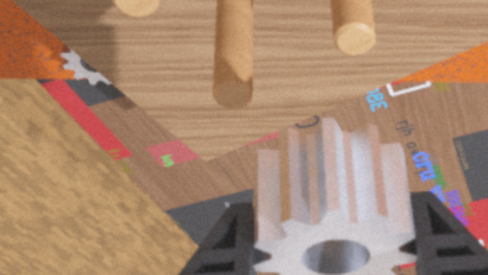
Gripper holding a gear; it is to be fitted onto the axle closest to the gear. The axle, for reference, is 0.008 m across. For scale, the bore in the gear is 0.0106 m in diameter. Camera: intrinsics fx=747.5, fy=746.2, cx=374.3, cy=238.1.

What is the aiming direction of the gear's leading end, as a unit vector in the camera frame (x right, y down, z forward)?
[-0.08, -0.84, 0.54]
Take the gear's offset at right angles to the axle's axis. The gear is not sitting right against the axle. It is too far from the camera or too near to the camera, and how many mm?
Too near to the camera, by 2 mm.
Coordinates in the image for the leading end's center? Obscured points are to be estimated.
[330, 169]
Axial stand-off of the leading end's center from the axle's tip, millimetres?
31 mm
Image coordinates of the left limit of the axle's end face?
[337, 43]
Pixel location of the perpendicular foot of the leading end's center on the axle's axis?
[367, 172]
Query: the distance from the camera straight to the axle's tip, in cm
14.7 cm
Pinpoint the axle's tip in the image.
[354, 42]
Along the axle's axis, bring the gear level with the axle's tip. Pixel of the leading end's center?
[321, 38]
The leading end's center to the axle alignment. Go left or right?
right
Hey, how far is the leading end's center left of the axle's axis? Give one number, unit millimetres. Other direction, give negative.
6
